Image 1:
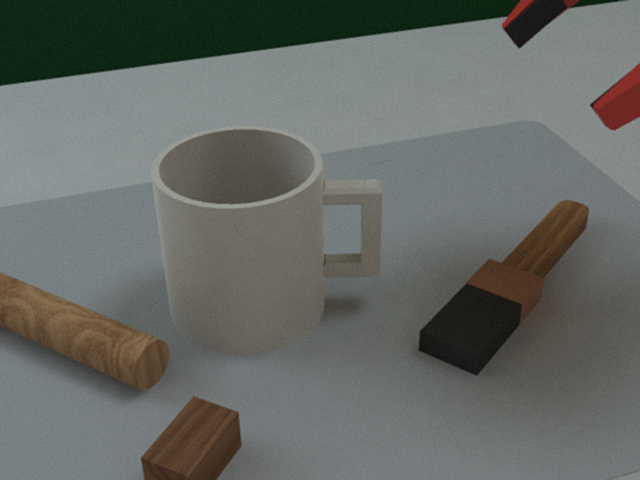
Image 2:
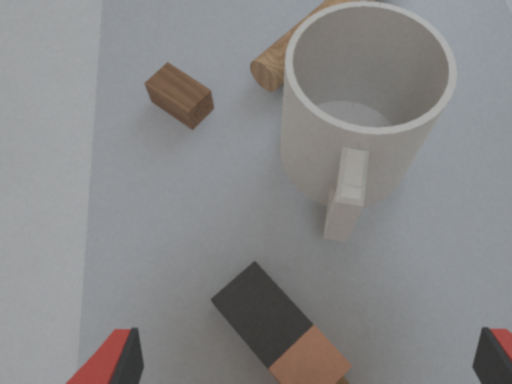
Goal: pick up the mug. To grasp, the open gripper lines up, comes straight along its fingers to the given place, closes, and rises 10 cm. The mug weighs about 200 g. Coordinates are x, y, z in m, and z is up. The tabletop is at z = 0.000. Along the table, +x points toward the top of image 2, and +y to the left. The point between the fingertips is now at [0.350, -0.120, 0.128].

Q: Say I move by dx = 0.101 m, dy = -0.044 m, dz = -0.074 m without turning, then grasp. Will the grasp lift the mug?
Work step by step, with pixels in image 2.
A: Open fingertips: [289, 148] and [459, 146]
Their height above the table: 0.055 m
Way in: clear.
The fingers overlap it by 0.031 m from their tips.
Width at the pads: 0.049 m
Once gripped, the pads press on it head-on.
Weight: about 200 g
Center of mass: [351, 129]
The pads can hold that.
Answer: Yes.
